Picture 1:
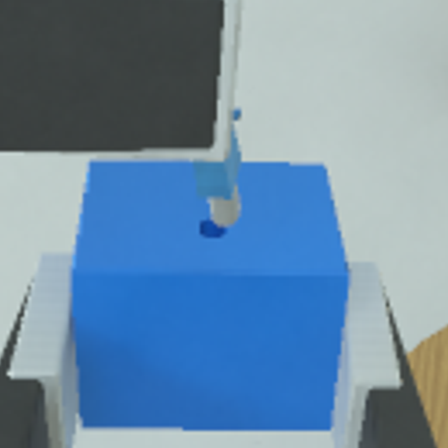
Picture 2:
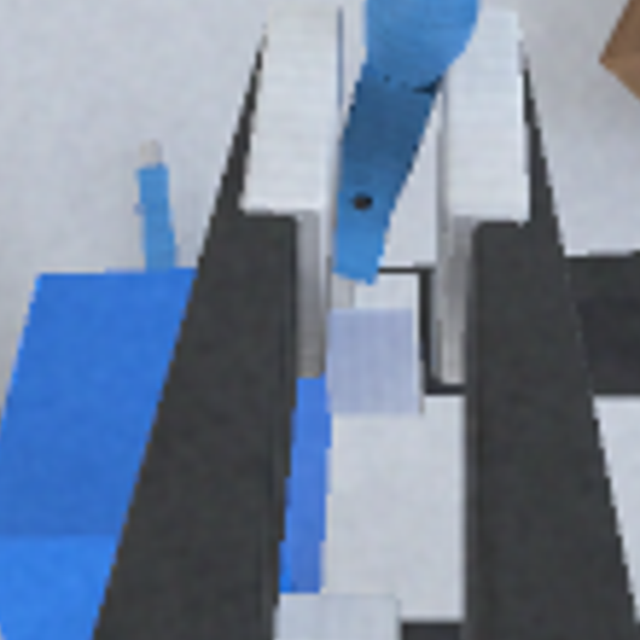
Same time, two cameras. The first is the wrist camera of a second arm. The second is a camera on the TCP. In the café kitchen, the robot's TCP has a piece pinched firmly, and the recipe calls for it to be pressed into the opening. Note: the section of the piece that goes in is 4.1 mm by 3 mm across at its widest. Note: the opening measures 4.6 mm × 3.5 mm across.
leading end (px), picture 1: (226, 213)
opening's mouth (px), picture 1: (212, 228)
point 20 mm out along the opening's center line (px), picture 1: (217, 84)
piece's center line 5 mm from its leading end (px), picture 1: (221, 182)
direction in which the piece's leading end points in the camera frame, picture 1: [0.11, 0.61, 0.79]
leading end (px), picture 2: (334, 294)
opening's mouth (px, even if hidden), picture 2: (196, 386)
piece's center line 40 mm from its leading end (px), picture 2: (421, 9)
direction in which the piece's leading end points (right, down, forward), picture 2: [-0.22, 0.65, 0.73]
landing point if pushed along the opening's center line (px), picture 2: (345, 372)
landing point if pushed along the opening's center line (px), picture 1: (223, 293)
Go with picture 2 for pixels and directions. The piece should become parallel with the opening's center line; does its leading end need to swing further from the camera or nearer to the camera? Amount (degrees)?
nearer, 13°
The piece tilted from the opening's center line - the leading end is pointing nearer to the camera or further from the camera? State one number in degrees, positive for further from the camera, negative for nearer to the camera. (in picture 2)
13
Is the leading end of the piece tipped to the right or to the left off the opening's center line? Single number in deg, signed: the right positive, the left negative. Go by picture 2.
-13
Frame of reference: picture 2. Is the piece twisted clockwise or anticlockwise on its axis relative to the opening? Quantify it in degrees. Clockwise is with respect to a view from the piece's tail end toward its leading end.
Hard to tell from this view: probably between 29° clockwise and 4° anticlockwise. A closer look or another angle would help.
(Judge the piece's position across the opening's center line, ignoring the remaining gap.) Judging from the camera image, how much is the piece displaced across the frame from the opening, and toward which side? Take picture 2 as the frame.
14.5 mm toward the right
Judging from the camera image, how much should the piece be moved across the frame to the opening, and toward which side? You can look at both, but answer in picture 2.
14.5 mm toward the left
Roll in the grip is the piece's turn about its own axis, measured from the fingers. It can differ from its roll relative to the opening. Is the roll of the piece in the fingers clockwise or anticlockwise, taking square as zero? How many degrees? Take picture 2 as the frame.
Hard to tell from this view: probably between 41° clockwise and 8° clockwise. I'd look again from closer, or from another side.
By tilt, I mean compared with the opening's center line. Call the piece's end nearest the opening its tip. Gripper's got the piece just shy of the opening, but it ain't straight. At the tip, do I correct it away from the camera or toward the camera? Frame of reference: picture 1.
Toward
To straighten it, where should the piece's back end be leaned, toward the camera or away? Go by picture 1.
It should be leaned away from the camera.
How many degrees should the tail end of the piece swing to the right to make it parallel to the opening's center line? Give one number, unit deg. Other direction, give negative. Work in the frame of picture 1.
9
